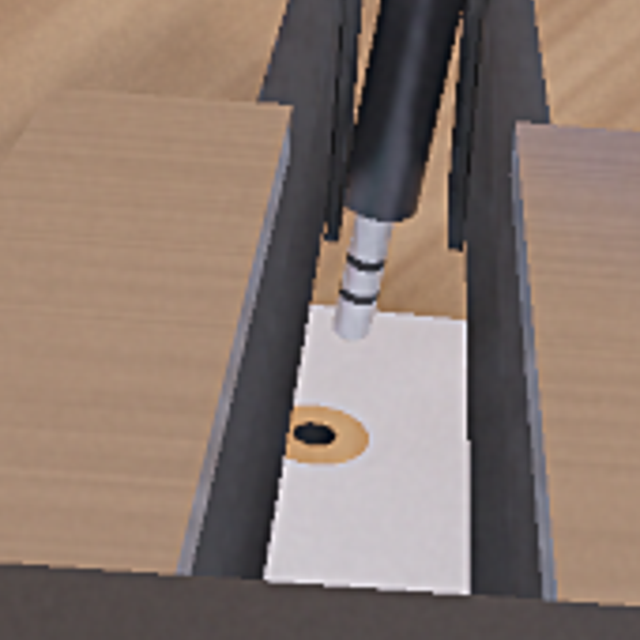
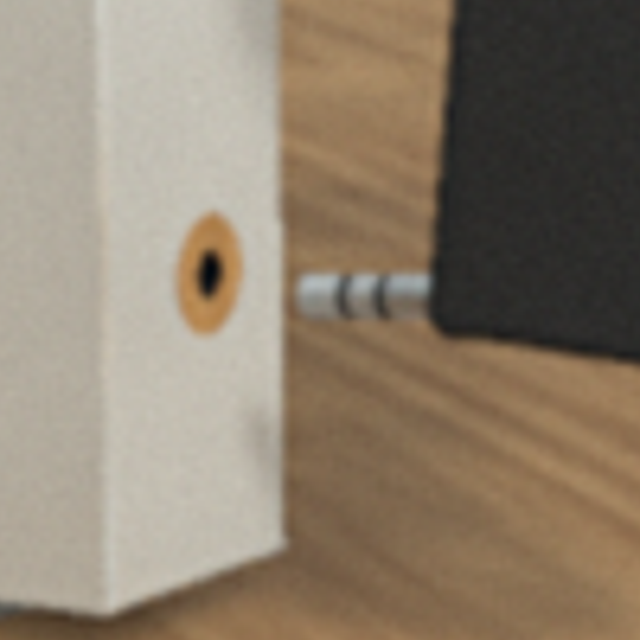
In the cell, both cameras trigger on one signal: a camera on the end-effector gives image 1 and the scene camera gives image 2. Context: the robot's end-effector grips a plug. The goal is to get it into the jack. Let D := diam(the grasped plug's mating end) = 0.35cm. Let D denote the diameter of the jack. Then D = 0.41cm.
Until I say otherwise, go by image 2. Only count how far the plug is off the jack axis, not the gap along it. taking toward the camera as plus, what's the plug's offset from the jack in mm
+1.8 mm
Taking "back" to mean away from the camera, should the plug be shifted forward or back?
back
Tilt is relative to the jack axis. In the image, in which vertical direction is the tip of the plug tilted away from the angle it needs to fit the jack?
Down
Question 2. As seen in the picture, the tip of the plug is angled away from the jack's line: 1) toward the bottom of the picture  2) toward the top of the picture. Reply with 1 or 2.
1
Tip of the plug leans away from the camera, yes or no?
Yes
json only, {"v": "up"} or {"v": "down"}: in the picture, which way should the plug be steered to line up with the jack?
{"v": "up"}
